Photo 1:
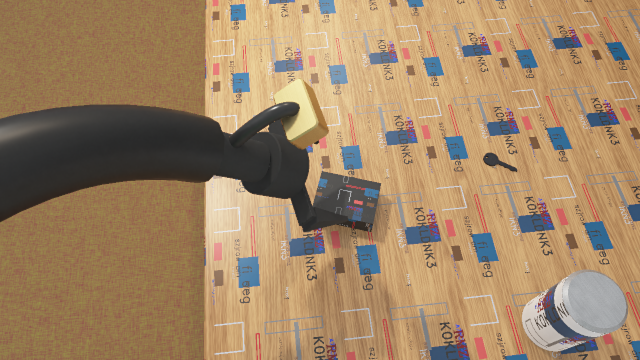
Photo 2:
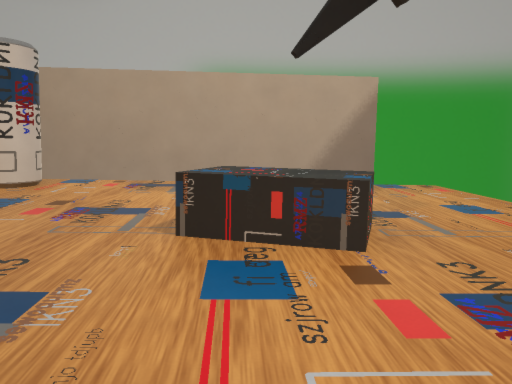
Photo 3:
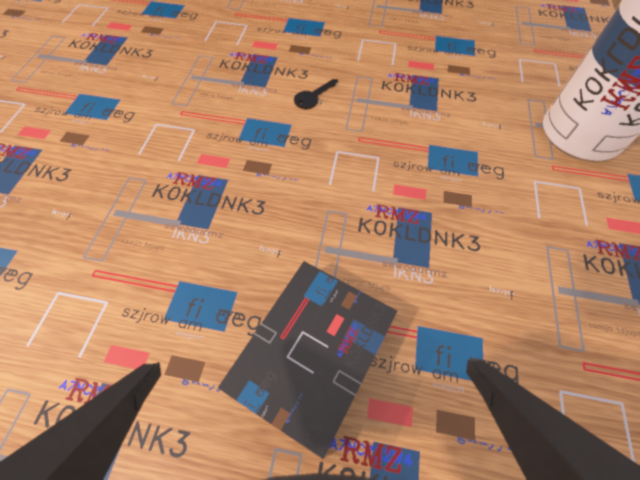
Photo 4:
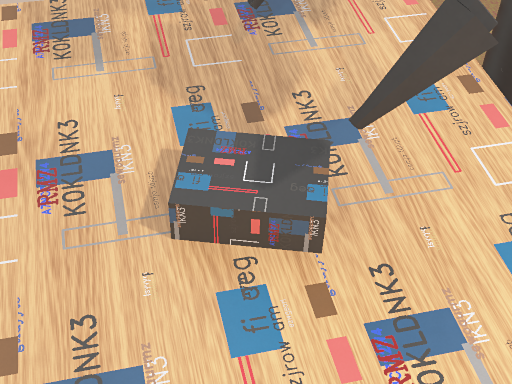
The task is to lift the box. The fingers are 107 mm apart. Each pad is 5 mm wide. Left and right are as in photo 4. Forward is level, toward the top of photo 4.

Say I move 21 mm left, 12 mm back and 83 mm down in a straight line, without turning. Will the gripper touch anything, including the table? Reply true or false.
false
